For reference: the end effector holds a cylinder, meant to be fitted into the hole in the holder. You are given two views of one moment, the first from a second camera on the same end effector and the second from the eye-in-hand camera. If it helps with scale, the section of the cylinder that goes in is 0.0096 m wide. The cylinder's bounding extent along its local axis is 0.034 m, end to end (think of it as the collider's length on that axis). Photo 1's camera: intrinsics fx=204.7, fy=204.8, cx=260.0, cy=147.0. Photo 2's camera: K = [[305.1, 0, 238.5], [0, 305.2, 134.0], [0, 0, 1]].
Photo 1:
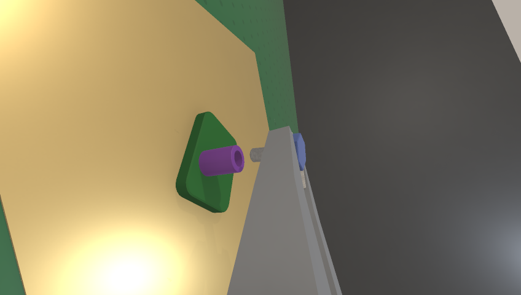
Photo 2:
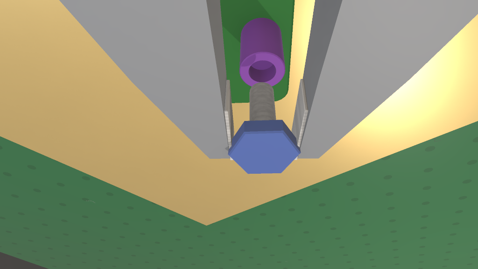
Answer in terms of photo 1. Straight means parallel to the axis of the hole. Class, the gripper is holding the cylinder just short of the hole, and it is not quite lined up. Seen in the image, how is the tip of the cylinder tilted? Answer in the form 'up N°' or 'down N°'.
up 4°
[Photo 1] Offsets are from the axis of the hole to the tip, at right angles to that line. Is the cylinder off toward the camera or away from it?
away
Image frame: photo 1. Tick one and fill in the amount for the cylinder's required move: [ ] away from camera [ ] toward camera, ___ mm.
Toward camera, 1.2 mm
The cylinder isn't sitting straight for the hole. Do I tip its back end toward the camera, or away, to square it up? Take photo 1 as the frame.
Away
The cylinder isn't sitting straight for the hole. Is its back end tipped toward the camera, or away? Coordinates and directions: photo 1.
Toward
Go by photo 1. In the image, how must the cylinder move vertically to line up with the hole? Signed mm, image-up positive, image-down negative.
-0.8 mm
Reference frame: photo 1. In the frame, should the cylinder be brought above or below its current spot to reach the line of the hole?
Below
